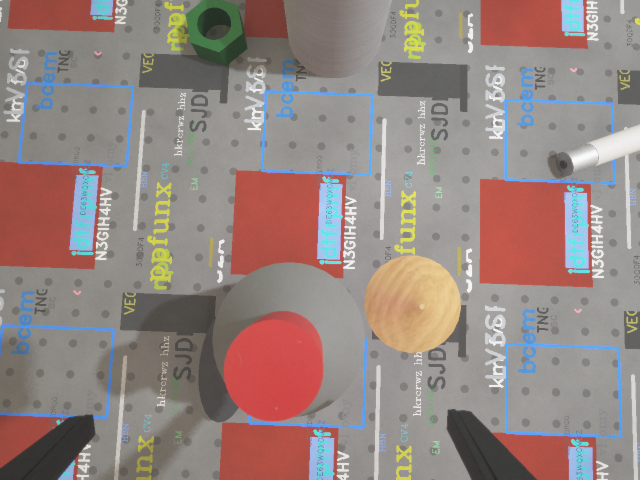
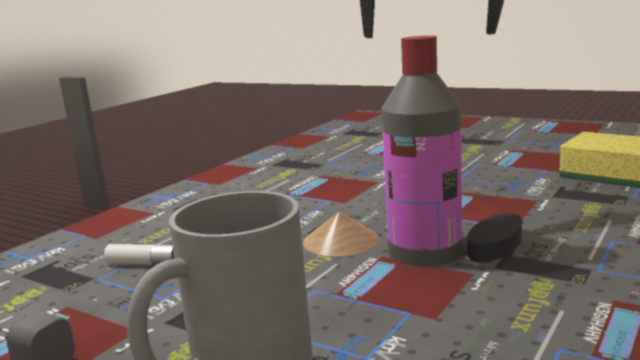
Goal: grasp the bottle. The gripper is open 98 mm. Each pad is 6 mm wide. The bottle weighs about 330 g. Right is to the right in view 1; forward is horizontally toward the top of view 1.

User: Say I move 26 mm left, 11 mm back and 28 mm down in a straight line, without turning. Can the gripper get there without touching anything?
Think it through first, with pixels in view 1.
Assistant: Path of the gripper's tip: [271, 421] to [205, 425]
Height above the table: 183 mm to 155 mm
Nothing is in the way.
Answer: Yes.
